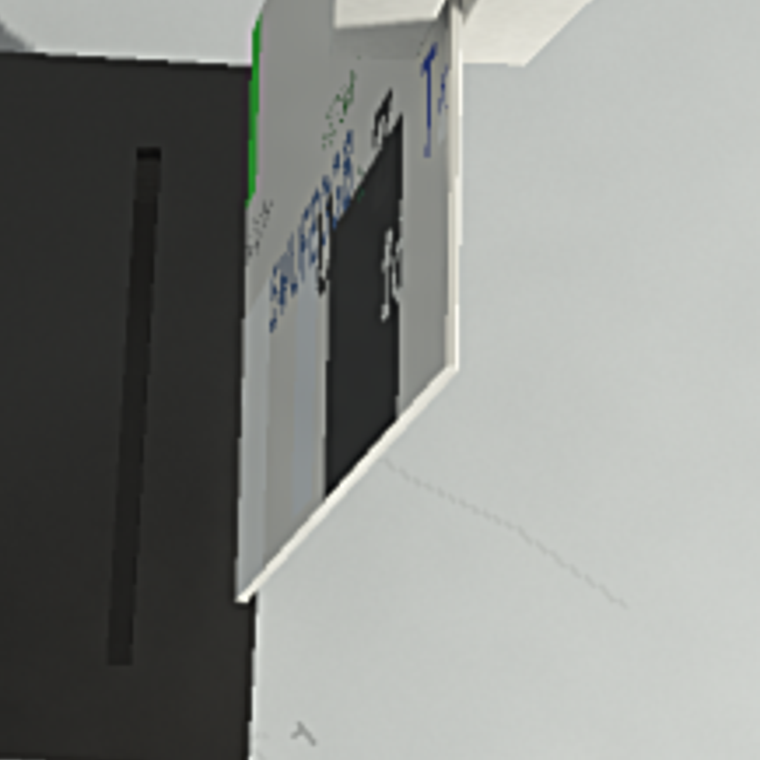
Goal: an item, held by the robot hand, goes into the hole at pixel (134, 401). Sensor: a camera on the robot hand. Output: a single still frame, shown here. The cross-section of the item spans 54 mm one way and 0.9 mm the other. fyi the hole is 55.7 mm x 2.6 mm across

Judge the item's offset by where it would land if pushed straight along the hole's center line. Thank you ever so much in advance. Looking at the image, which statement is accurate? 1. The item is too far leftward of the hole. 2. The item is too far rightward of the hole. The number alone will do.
2
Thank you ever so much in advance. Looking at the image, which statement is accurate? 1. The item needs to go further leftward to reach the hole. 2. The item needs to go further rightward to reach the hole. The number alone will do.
1
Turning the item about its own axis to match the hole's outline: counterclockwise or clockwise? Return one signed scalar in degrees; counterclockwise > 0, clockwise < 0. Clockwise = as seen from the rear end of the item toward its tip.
-1
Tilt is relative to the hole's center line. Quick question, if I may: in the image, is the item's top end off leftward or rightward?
It is off 3° rightward.
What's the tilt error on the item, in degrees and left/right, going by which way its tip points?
3° left
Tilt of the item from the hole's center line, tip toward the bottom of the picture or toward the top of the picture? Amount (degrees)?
0°
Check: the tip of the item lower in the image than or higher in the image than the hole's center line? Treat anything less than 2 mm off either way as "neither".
neither
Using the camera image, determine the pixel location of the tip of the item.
(249, 310)
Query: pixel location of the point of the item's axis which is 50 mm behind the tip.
(347, 129)
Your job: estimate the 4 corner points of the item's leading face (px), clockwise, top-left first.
(252, 45), (261, 46), (246, 586), (236, 586)
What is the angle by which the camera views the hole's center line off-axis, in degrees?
14°
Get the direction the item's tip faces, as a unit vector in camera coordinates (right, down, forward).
[-0.02, 0.19, 0.98]
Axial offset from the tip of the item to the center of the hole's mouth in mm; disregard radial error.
Unclear from nearly end-on: roughly 30 to 58 mm. A side view would settle it.
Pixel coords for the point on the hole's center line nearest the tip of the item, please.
(152, 315)
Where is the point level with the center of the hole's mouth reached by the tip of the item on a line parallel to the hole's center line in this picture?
(218, 397)
